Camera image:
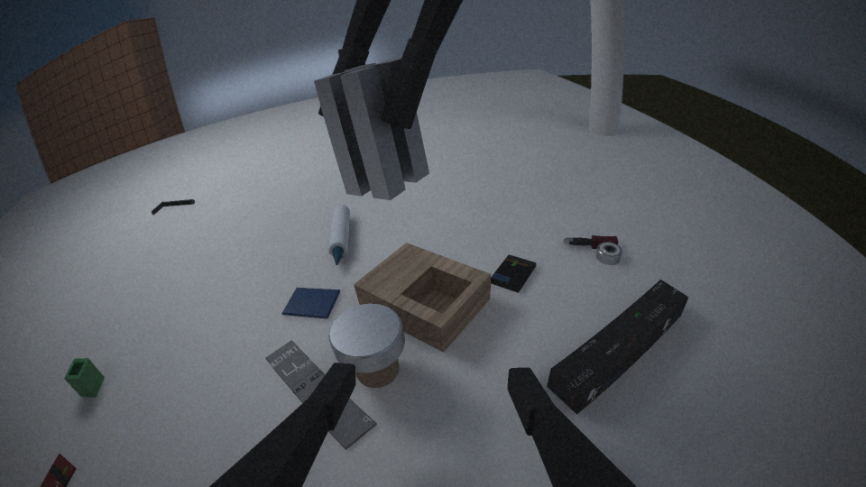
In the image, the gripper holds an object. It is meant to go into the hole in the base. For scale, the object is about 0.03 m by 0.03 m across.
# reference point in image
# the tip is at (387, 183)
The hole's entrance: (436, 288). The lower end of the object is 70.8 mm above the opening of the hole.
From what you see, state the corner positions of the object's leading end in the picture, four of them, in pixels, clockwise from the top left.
(346, 194), (385, 169), (429, 173), (390, 200)

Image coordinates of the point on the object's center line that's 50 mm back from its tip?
(363, 85)

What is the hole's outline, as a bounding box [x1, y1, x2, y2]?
[400, 266, 472, 313]

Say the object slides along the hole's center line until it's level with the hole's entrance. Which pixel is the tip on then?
(406, 290)

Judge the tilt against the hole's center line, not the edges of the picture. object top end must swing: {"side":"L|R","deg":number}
{"side":"R","deg":5}

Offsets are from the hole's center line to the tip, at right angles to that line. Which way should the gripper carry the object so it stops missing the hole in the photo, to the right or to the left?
It should carry it to the right.

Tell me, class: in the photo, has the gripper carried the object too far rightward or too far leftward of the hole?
It has carried it too far leftward.

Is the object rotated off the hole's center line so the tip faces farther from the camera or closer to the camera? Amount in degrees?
closer, 4°

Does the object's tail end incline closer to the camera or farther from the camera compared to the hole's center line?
farther

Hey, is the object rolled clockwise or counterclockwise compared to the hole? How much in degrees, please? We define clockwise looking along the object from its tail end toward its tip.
counterclockwise, 1°

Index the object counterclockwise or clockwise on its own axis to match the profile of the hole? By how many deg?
clockwise, 1°
